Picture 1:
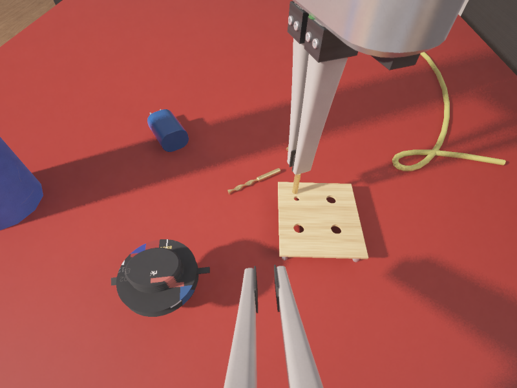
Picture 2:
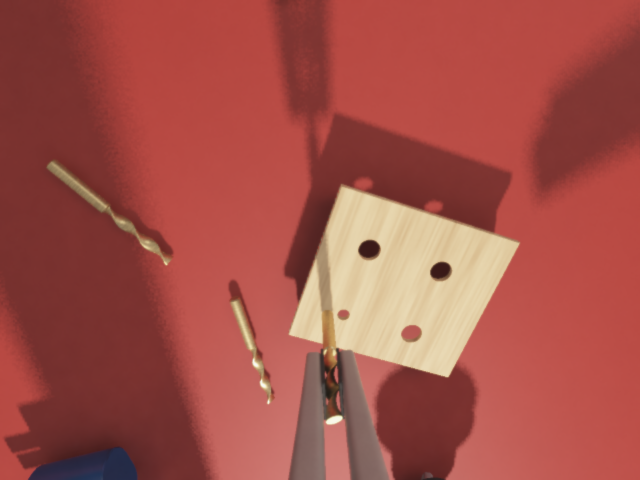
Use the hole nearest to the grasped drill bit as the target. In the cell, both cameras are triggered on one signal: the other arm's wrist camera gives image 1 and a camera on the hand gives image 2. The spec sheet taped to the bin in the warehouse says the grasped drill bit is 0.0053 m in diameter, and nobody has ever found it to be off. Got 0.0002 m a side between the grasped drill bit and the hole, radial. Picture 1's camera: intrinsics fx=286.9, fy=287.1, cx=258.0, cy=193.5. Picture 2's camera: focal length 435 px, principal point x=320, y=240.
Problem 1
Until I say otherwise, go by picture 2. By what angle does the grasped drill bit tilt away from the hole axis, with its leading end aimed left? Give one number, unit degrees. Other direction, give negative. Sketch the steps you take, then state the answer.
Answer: Leading end at x=327, y=314
50 mm back along its center line: x=332, y=392
If it were straight, that would be at x=332, y=392
The difference has a component of 0.0 px left
At about 2.98 px/mm, that's 0.0 / 2.98 = 0.0 mm
Its tail end leans asin(0.0 / 50) = 0° that way
Answer: 0
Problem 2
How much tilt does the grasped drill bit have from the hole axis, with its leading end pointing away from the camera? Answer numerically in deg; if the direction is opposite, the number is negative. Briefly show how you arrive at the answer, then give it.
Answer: If it were straight, the grasped drill bit would be seen about 31° from end-on
It's seen about 31° from end-on
Its tail end leans 31 - 31 = 0°
Answer: 0
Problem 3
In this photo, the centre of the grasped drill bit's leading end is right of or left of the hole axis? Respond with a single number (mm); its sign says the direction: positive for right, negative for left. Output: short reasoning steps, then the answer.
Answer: Leading end at x=327, y=314, hole at x=343, y=314
Gap along the axis ≈ 0.6 mm
Pushed straight in, it lands at x=327, y=313
Its miss has a component of 15.9 px left
Scale that way ≈ 2.25 px/mm
Offset = 15.9 / 2.25 = 7.1 mm
Answer: -7.1
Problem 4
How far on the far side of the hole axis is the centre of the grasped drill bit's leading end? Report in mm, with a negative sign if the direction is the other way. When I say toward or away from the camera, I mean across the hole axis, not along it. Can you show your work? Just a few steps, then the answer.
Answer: Picture 2: leading end at x=327, y=314, hole at x=343, y=314
Picture 1: leading end at x=294, y=192, hole at x=296, y=198
Let g be the gap along the axis, d the offset away from picture 2's camera, and s the offset to the right in picture 2
s ≈ -7.1 mm
In picture 2 it looks -1.1 mm out along the axis: 0.52 g + 0.85 d + 0.03 s = -1.1
In picture 1 it looks 5.6 mm out along the axis: 0.62 g - 0.46 d - 0.64 s = 5.6
Solving: g = 0.6 mm, d = -1.4 mm
Answer: -1.4
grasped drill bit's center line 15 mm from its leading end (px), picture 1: x=296, y=181
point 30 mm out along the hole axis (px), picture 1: x=300, y=177
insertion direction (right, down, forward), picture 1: [-0.01, 0.62, 0.78]
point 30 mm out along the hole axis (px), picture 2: x=348, y=356
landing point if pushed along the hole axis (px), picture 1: x=294, y=192
